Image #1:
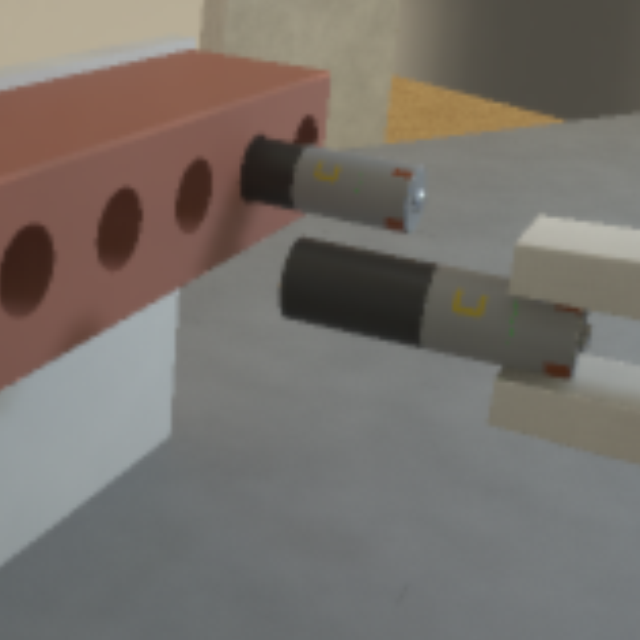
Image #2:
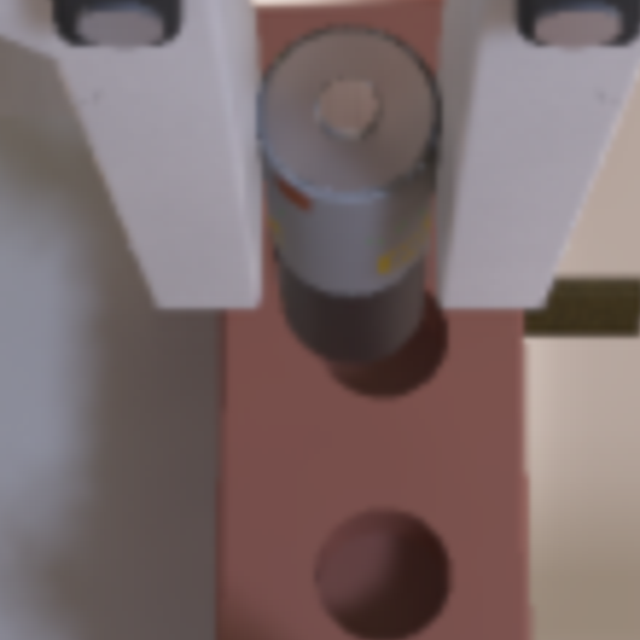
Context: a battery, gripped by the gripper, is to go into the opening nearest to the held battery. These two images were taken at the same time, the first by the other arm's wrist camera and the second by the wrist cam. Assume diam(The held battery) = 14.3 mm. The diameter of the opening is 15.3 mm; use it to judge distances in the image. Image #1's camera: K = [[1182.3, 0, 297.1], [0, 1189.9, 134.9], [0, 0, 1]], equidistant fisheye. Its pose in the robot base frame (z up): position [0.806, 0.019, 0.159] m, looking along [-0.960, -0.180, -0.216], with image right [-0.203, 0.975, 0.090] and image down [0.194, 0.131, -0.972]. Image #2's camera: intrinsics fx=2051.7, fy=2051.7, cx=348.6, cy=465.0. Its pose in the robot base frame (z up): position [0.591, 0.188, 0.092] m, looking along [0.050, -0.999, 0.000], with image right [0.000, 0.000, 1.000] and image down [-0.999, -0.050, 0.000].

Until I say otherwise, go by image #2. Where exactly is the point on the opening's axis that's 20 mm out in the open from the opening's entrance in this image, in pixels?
(385, 276)
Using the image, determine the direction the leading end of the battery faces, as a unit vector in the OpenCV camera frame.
[0.01, 0.20, 0.98]
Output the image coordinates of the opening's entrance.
(382, 334)
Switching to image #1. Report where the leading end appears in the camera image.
(293, 277)
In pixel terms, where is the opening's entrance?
(119, 229)
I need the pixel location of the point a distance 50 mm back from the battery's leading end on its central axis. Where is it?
(581, 337)
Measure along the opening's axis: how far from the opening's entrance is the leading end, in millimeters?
31.1 mm
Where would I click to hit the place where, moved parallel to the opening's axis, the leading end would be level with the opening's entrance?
(136, 240)
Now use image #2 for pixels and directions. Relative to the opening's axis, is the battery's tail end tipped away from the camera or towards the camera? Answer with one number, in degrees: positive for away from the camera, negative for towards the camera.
-3
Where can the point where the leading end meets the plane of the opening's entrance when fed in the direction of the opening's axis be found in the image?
(352, 384)
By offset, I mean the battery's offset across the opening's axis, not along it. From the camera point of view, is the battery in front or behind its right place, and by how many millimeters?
In front, 6.1 mm
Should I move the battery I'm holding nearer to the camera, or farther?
I should move it farther.
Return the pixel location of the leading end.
(352, 296)
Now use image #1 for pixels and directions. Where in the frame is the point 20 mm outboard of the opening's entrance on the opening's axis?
(220, 253)
